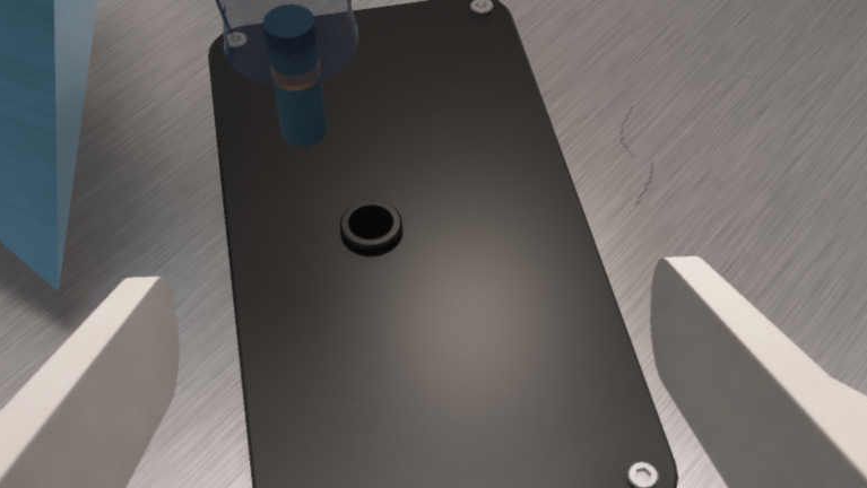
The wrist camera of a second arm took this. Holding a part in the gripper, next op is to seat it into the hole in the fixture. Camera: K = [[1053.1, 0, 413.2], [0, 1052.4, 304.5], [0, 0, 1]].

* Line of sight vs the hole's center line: 40 degrees
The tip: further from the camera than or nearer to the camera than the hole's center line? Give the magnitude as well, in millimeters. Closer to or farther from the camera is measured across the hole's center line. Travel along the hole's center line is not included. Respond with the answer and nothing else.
Nearer, 0.4 mm
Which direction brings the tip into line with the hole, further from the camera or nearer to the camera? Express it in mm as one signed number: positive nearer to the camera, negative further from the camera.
-0.4
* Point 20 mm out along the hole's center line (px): (363,131)
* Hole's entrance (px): (370,222)
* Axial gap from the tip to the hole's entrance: 21.7 mm
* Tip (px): (304,131)
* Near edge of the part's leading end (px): (306,147)
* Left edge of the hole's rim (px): (348,224)
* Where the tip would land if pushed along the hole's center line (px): (319,229)
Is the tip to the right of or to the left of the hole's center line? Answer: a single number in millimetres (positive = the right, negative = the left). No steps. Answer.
-8.3
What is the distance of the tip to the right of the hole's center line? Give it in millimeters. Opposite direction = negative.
-8.3
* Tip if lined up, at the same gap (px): (362,123)
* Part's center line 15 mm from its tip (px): (292,48)
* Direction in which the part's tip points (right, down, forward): [0.02, 0.58, 0.81]
